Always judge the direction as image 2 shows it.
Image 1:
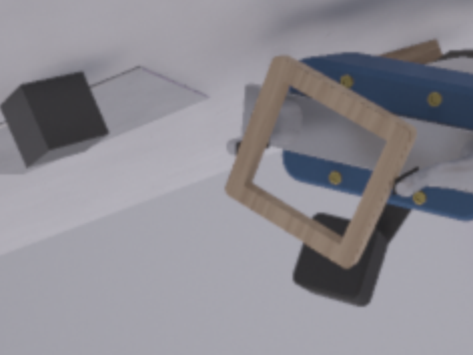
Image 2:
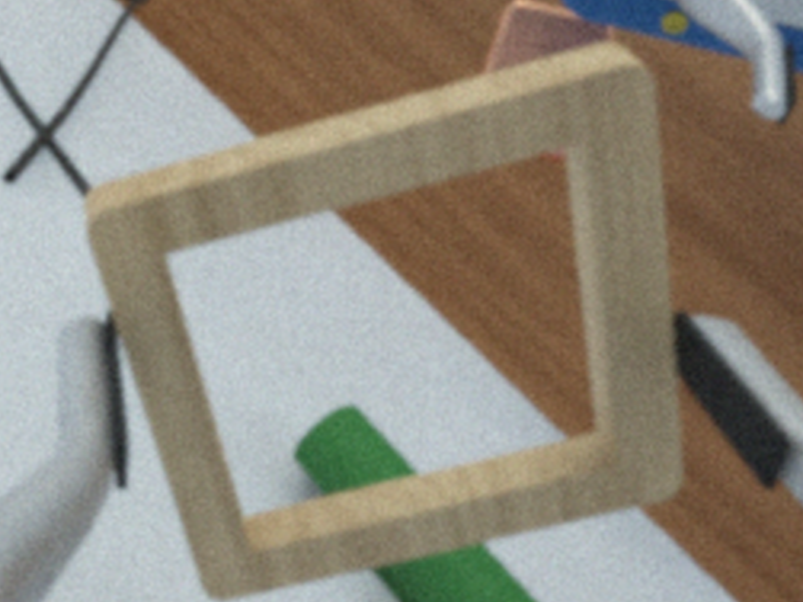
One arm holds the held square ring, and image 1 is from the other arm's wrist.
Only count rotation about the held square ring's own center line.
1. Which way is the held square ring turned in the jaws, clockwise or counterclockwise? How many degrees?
counterclockwise, 17.3 degrees
